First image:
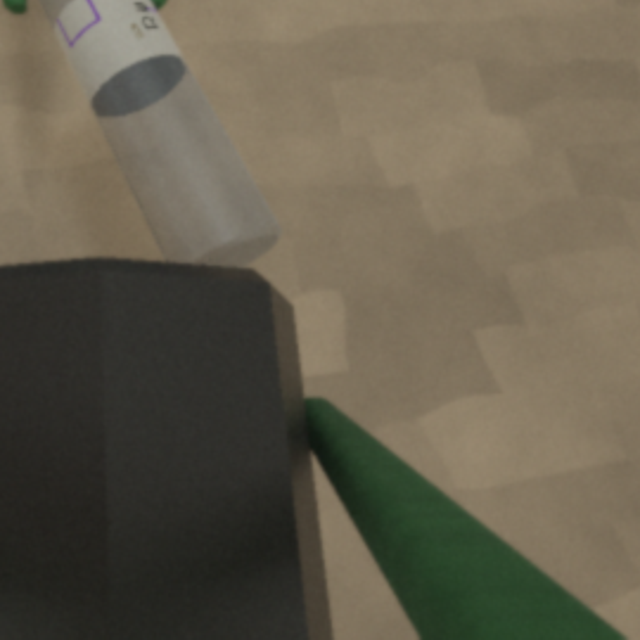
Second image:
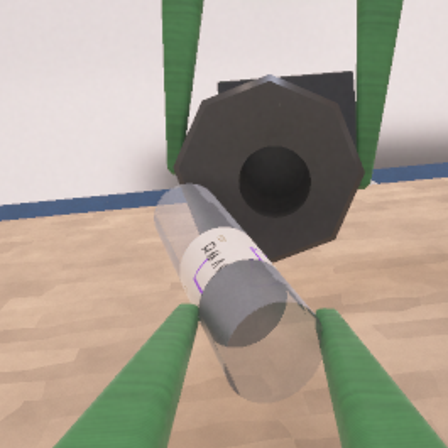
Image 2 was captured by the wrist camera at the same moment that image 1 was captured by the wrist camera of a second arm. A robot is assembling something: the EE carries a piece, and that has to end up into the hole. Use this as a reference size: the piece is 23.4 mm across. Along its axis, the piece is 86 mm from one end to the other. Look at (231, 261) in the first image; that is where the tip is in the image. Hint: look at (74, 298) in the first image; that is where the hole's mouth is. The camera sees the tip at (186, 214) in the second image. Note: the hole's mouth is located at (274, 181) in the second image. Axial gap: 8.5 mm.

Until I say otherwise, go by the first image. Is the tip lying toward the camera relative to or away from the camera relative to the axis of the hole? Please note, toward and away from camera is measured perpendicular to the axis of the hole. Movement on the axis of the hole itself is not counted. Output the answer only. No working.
Away
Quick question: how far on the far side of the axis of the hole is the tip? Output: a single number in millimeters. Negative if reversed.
14.9
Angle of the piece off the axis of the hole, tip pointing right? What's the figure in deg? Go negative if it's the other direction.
22
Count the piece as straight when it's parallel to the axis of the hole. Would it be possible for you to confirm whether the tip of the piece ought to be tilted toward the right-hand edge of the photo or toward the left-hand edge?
It ought to be tilted toward the left-hand edge.
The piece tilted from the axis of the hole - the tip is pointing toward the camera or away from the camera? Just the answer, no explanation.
Toward
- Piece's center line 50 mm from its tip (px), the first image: (126, 62)
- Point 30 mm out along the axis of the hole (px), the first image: (72, 140)
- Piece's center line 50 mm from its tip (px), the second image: (227, 277)
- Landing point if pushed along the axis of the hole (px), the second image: (189, 209)
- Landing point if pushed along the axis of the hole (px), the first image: (235, 305)
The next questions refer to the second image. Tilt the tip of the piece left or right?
Right
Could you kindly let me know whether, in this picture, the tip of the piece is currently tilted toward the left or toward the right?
The tip is tilted toward the left.
